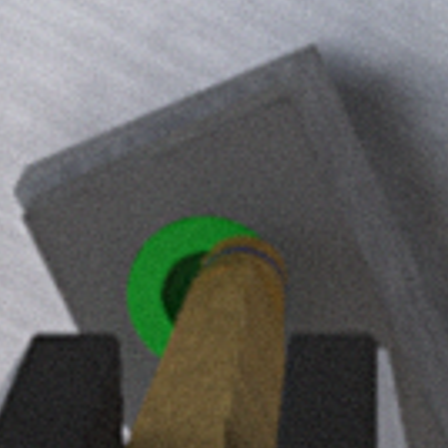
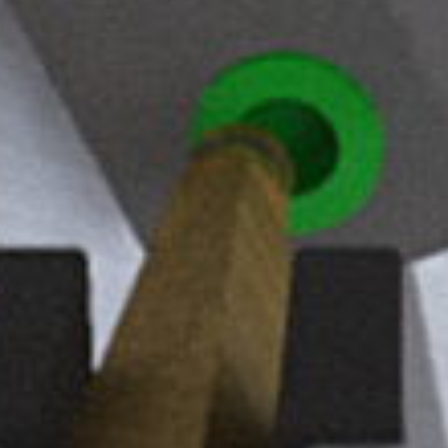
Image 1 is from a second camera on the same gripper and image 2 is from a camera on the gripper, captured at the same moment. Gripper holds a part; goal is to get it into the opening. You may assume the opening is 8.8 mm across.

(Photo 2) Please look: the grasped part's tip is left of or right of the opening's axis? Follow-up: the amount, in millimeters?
3.0 mm left
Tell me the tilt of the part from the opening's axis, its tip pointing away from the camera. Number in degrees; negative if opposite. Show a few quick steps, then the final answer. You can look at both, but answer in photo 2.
If it were straight, the part would be seen about 27° from end-on
It's seen about 18° from end-on
Its tail end leans 27 - 18 = 9° closer to the camera, so its tip points farther from the camera
=> +9
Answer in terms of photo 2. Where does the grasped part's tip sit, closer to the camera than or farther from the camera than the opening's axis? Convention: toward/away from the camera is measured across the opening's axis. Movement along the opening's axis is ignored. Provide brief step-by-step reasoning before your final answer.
Tip at (238, 172), opening at (285, 147)
Gap along the axis ≈ 0.8 mm
Pushed straight in, it lands at (239, 168)
Its miss has a component of 33.2 px farther from the camera
Scale that way ≈ 11.2 px/mm
Offset = 33.2 / 11.2 = 3.0 mm
=> Farther
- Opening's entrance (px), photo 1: (205, 295)
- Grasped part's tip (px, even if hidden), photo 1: (243, 276)
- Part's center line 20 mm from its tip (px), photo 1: (231, 343)
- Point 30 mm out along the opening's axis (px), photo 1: (209, 355)
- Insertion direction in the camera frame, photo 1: [-0.08, -0.23, 0.97]
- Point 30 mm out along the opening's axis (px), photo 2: (234, 327)
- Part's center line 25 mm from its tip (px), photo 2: (219, 277)
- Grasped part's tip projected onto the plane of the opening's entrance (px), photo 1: (243, 275)
